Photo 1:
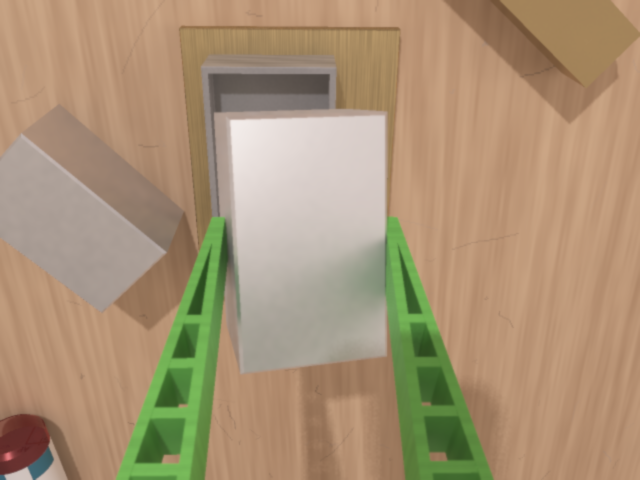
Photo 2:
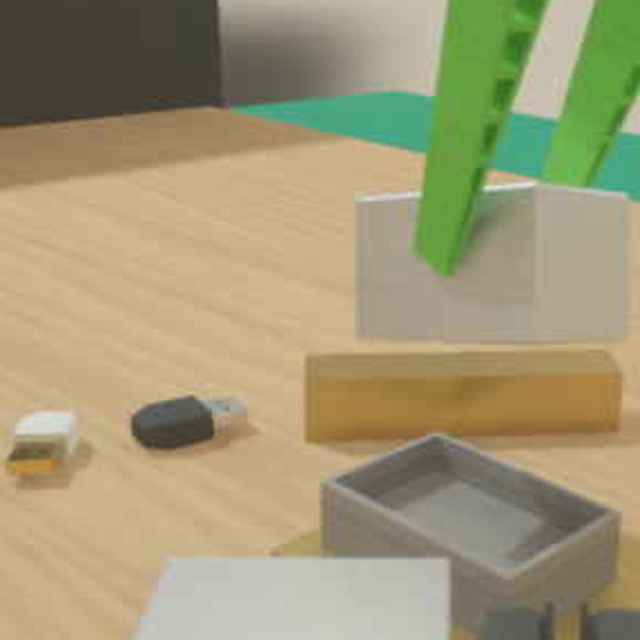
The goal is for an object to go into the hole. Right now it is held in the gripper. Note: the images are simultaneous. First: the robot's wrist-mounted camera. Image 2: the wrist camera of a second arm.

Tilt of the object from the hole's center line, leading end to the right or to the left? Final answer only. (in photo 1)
left

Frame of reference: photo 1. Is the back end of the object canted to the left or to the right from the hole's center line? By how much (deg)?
right, 10.6°

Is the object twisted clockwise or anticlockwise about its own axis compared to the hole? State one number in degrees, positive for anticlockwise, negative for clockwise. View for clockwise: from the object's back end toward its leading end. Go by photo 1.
0.0

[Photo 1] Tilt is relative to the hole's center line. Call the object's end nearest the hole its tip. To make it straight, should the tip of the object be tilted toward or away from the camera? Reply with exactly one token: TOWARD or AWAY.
TOWARD

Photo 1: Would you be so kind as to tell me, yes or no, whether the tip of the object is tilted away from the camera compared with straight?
Yes

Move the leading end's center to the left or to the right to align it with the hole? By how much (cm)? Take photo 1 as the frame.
left, 0.53 cm

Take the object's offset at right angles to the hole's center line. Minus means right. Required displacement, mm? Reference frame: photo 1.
5.3 mm
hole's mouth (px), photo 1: (271, 165)
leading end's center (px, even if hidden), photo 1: (284, 217)
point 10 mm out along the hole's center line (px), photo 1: (269, 177)
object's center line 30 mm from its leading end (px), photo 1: (309, 242)
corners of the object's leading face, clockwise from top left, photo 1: (216, 115), (342, 111), (344, 308), (228, 320)
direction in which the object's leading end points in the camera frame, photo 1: [-0.24, -0.22, 0.95]
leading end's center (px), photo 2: (490, 340)
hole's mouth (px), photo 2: (469, 495)
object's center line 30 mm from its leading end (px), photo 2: (490, 212)
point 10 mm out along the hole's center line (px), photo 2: (470, 458)
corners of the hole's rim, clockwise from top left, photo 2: (331, 480), (437, 435), (610, 511), (509, 571)
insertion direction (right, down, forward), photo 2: [-0.06, 0.95, 0.31]
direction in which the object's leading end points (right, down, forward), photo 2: [0.00, 1.00, -0.01]
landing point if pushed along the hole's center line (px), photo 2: (484, 488)
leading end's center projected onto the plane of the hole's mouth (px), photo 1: (288, 166)

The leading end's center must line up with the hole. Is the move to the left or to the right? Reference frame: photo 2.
left

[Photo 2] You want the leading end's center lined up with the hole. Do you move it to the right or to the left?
left
